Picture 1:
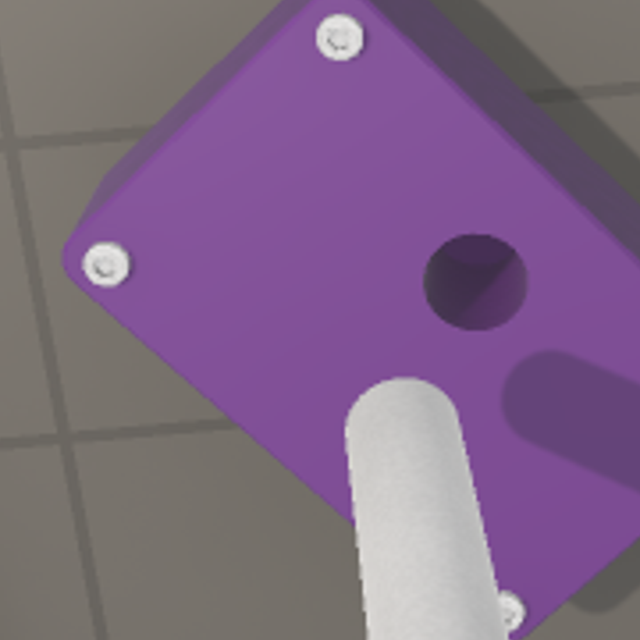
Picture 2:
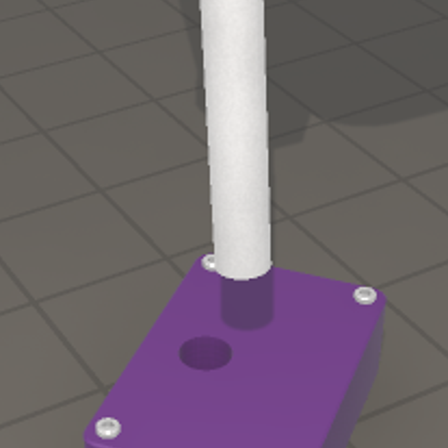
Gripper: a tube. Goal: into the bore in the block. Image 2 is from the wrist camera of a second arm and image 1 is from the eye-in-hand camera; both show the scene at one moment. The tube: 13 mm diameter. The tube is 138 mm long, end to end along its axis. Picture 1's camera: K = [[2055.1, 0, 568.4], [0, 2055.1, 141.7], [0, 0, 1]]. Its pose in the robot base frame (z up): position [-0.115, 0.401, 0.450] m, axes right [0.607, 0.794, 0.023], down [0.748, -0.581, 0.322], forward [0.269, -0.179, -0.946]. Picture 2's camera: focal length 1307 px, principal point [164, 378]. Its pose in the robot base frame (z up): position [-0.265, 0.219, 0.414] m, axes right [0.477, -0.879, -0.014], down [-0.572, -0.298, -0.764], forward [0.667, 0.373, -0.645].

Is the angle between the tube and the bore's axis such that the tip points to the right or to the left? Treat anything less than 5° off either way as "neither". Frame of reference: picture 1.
left

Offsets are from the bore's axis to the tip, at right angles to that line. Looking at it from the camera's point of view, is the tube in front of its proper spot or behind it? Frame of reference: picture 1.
behind

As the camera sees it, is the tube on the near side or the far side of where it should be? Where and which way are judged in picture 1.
the far side

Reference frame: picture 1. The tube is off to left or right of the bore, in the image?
Left
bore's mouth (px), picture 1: [475, 282]
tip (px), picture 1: [402, 429]
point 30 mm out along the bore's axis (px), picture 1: [470, 384]
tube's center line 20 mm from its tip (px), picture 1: [416, 514]
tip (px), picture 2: [243, 265]
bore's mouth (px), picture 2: [205, 353]
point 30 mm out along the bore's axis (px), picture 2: [206, 253]
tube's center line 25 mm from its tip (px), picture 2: [238, 165]
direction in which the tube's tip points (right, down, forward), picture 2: [0.07, 0.83, 0.55]
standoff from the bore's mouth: 29.9 mm
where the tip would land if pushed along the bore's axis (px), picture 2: [240, 365]
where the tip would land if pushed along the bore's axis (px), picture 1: [415, 324]

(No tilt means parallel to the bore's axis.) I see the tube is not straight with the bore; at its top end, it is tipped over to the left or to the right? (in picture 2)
It is tipped to the left.

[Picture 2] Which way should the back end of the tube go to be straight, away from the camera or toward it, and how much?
Toward the camera, 6.6 degrees.

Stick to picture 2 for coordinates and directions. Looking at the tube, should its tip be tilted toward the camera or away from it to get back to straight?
away
